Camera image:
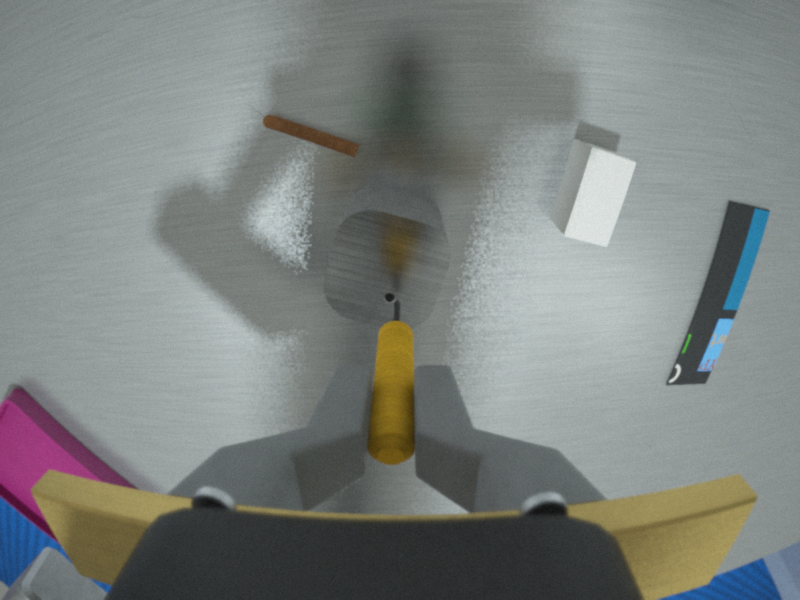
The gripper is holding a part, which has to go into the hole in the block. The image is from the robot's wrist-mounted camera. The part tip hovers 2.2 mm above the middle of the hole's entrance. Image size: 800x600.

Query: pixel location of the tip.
(397, 299)

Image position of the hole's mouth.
(389, 297)

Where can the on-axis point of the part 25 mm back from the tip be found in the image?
(395, 349)

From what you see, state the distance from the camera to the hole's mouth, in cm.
13.0 cm

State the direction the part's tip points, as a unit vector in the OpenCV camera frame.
[0.02, -0.48, 0.88]

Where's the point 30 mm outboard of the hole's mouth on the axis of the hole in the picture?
(385, 358)

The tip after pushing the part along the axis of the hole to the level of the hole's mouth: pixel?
(397, 296)

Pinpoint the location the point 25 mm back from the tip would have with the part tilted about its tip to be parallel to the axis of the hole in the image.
(395, 349)

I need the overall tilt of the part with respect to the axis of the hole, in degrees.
0.0°
